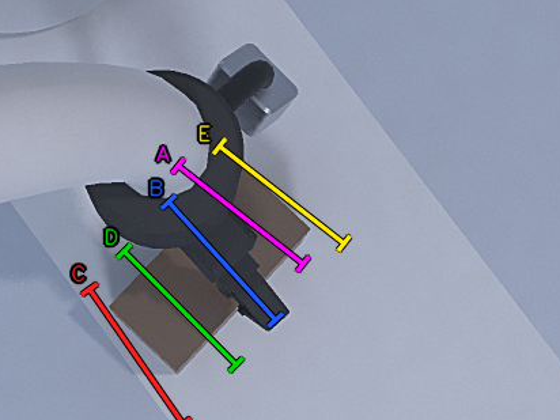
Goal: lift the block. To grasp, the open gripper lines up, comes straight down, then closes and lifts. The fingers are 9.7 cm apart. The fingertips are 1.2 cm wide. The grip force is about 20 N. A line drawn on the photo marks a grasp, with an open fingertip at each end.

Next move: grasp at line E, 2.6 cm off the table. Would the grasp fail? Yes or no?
Yes
